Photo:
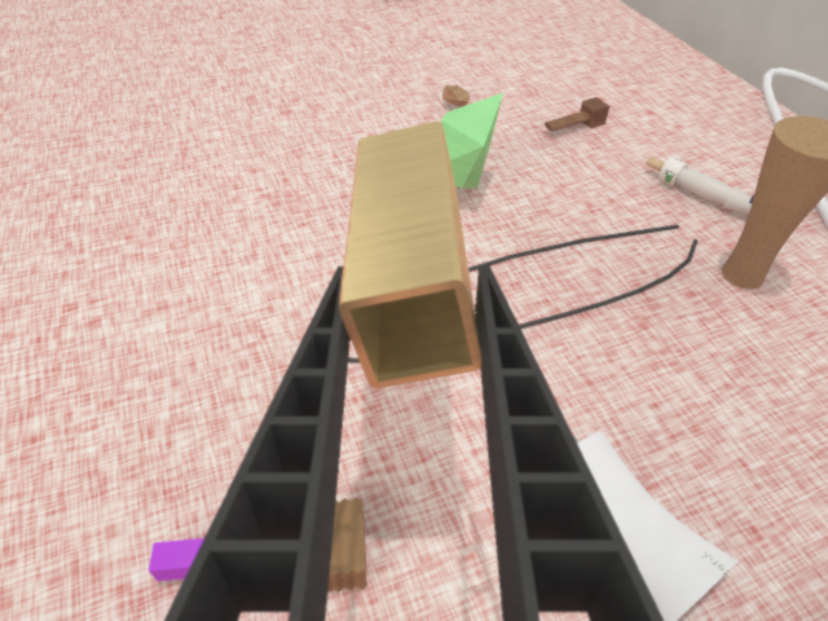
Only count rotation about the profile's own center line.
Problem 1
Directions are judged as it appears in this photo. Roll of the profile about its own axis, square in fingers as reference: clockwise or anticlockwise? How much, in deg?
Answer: Anticlockwise, 13°
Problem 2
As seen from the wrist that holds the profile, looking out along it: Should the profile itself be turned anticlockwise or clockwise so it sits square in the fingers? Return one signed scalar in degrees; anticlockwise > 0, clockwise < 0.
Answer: -13
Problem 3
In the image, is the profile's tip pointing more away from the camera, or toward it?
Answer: Away
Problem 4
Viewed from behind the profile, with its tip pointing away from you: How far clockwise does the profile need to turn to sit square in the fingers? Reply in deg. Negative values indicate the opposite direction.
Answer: 13
